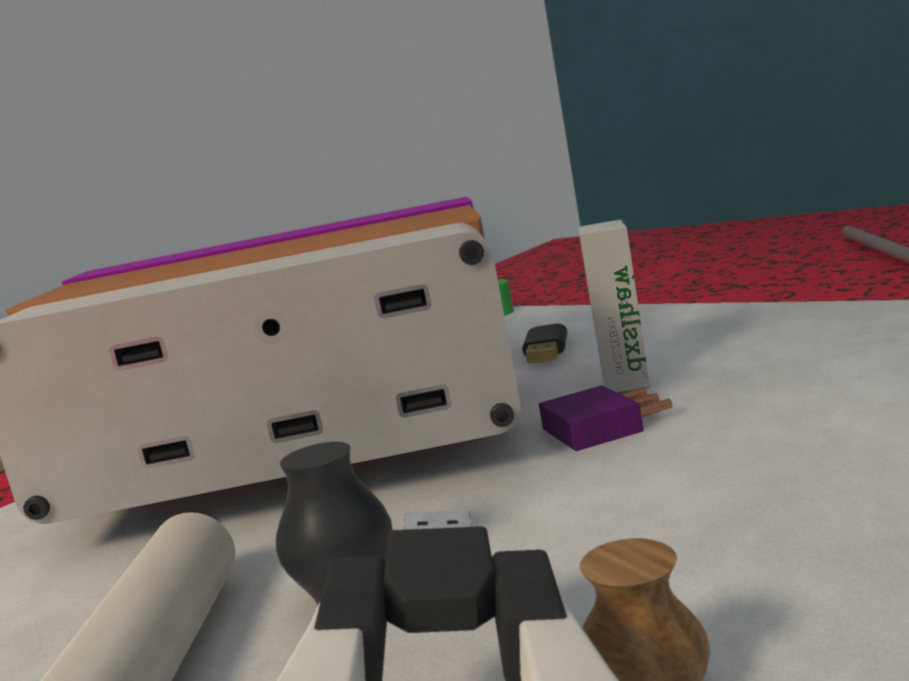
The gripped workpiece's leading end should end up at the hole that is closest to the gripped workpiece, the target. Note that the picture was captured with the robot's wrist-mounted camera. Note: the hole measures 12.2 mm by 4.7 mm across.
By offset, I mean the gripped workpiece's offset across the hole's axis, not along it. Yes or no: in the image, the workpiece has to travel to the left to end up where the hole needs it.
Yes
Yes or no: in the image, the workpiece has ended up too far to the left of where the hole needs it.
No
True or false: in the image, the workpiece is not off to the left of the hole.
True
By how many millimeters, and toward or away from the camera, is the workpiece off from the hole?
0.7 mm toward the camera.
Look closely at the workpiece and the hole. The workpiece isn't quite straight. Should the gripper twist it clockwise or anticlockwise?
anticlockwise
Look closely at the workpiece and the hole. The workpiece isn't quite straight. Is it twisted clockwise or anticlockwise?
clockwise
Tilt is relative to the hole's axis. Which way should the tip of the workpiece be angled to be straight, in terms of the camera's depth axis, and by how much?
Toward the camera, 2°
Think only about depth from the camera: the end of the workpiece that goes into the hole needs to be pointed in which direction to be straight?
Toward the camera
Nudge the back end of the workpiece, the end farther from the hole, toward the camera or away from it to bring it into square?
Away from it
